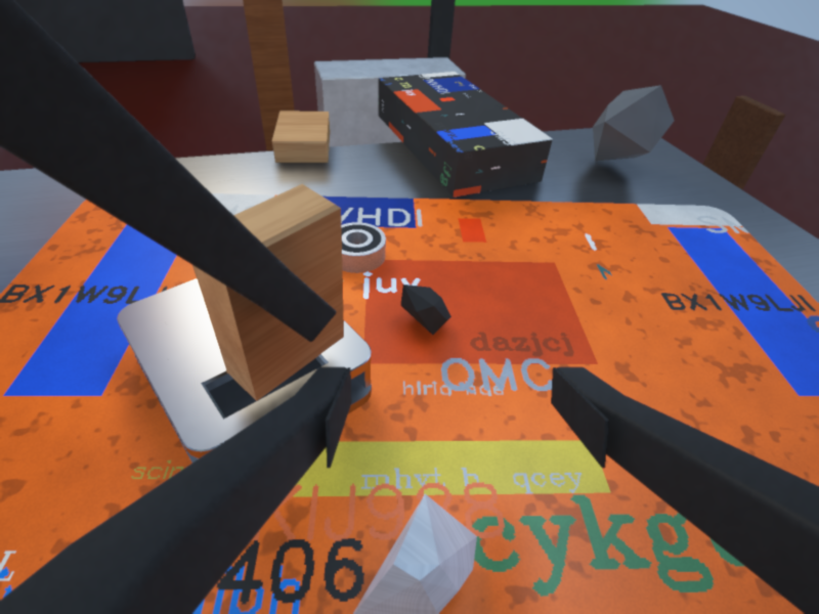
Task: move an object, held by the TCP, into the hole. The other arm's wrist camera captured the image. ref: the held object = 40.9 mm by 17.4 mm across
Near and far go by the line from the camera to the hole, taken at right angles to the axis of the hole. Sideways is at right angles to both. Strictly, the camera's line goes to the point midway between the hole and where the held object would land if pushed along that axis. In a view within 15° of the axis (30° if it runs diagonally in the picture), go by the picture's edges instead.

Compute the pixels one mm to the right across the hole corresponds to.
2.7
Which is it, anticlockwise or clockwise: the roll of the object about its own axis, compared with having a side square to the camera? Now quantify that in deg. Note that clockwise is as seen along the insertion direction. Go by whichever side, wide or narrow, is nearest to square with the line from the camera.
Anticlockwise, 31.9°
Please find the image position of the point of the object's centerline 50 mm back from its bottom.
[271, 253]
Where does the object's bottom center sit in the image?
[288, 355]
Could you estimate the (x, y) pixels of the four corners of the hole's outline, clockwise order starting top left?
[204, 383], [301, 335], [325, 362], [225, 416]
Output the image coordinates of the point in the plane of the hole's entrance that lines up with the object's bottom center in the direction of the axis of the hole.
[291, 372]
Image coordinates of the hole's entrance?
[266, 372]
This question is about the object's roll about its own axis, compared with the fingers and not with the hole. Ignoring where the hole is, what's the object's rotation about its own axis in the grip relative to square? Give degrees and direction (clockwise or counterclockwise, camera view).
7.1° counterclockwise
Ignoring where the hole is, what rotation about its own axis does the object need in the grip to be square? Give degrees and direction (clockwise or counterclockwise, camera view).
7.1° clockwise
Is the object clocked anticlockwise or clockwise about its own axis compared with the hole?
Anticlockwise
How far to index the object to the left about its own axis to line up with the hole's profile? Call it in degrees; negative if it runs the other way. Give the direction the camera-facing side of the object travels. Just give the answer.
9.4
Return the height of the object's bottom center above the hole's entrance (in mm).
10.0 mm
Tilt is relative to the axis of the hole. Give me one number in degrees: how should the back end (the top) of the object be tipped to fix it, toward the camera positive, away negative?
-3.9°
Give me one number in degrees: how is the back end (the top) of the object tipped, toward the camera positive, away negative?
+3.9°
